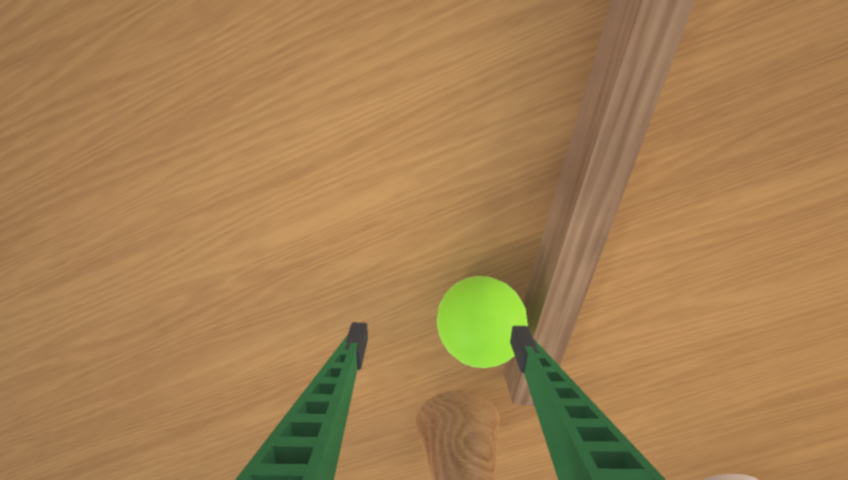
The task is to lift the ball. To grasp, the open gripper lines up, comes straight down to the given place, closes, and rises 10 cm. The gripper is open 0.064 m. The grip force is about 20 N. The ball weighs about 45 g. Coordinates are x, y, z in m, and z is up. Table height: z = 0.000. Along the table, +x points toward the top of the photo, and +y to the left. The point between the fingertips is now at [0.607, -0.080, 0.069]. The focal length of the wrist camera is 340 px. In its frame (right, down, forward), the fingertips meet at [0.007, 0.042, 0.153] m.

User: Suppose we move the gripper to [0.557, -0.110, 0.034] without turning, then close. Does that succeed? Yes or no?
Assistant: No

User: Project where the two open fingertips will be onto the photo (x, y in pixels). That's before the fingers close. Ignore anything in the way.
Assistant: [432, 364] and [539, 366]

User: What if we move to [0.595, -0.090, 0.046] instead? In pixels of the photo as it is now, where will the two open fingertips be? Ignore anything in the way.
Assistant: [395, 322] and [517, 324]

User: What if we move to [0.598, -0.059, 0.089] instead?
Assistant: [311, 379] and [470, 382]
